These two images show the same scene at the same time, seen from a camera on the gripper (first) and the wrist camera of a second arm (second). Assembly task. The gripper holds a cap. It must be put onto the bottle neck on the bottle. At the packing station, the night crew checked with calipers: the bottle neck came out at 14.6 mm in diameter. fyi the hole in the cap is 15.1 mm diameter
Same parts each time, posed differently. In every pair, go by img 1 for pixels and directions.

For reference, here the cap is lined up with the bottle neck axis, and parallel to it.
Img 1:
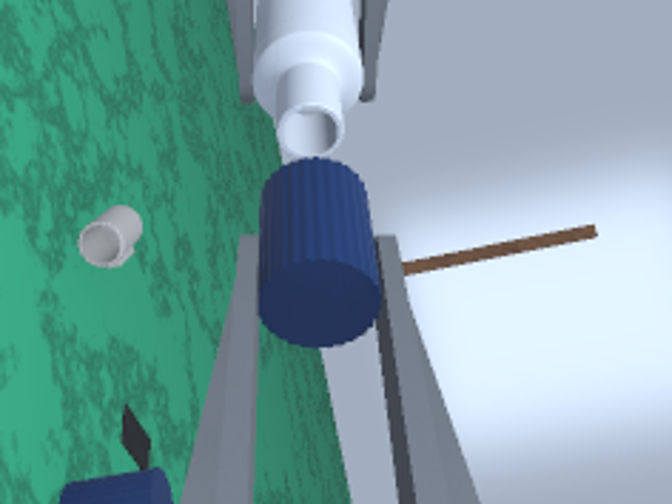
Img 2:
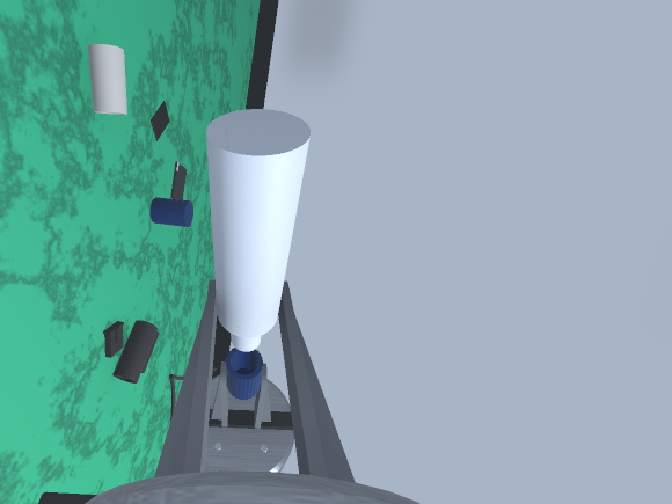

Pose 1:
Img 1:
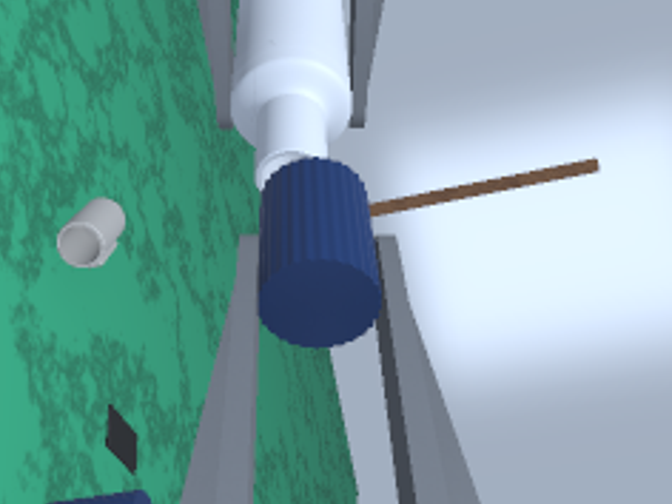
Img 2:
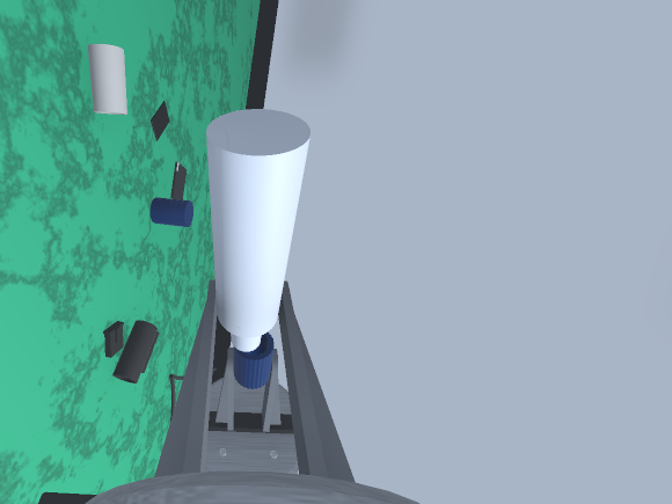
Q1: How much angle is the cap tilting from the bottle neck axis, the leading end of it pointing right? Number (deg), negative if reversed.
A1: 0

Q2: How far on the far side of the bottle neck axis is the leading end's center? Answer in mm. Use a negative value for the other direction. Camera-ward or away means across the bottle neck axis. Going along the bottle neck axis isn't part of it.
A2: 1.1

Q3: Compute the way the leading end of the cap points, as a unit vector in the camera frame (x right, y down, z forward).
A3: [0.04, -0.61, 0.79]

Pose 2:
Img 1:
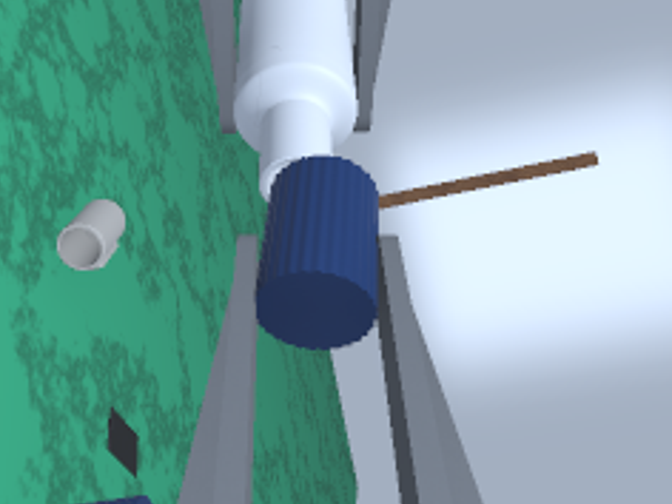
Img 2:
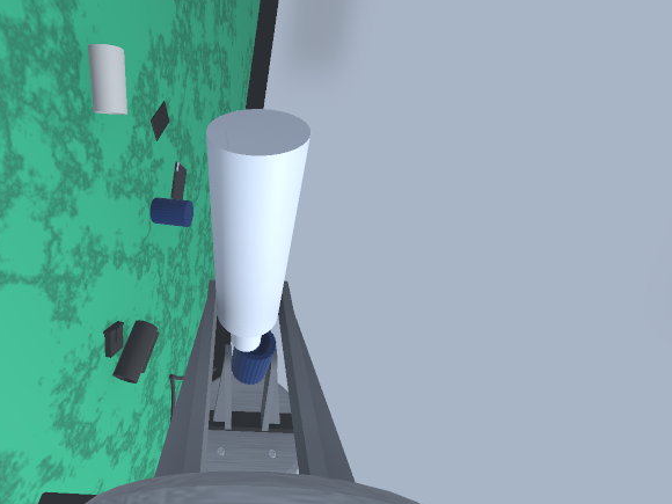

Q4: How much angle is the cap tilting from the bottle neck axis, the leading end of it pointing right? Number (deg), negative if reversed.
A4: 5

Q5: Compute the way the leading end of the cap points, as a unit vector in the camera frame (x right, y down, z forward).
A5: [0.13, -0.69, 0.72]

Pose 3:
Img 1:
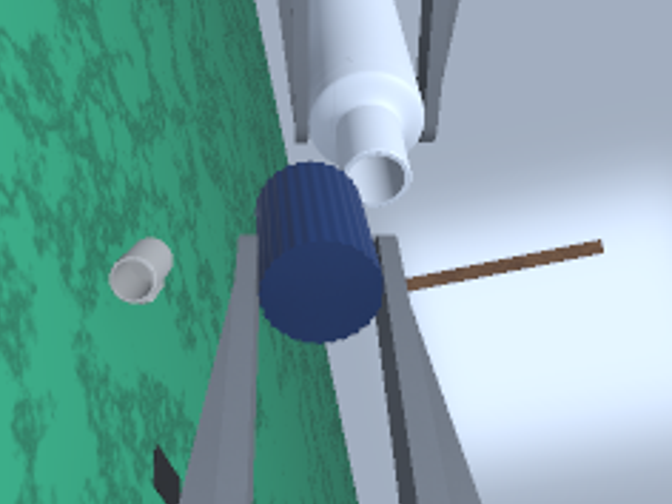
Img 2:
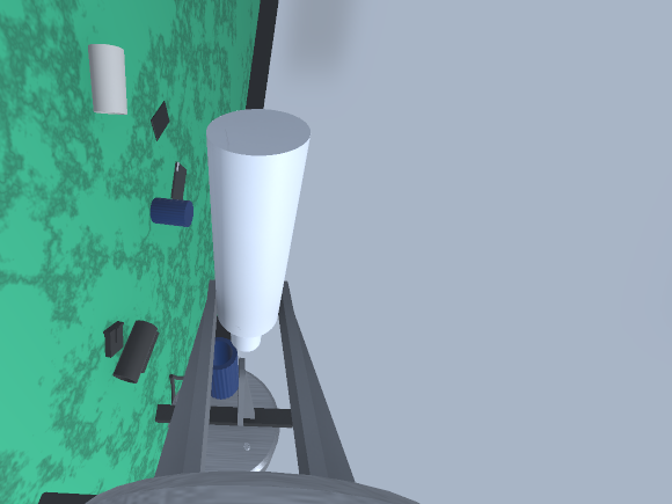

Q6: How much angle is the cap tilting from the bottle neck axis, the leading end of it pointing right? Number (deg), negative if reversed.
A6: -4

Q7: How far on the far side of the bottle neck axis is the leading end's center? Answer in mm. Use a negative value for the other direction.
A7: -3.4

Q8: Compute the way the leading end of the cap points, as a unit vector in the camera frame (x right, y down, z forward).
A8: [0.00, -0.49, 0.87]
